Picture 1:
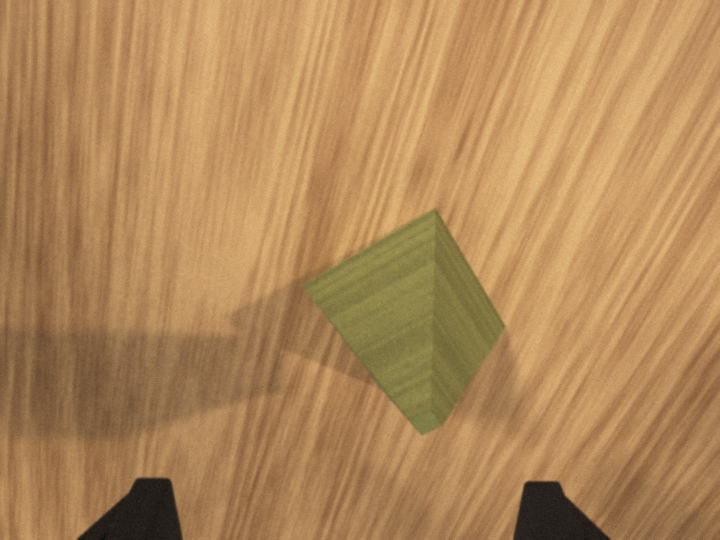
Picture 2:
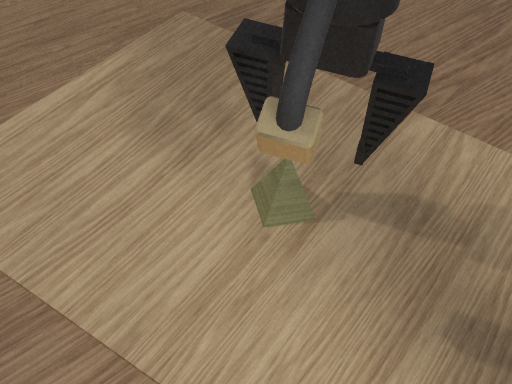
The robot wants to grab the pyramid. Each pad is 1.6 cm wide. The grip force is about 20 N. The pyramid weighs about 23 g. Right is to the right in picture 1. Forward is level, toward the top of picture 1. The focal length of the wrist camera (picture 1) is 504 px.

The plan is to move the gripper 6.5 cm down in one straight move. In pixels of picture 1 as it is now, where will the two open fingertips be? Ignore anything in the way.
(251, 325) and (453, 327)

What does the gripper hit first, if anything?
The pyramid
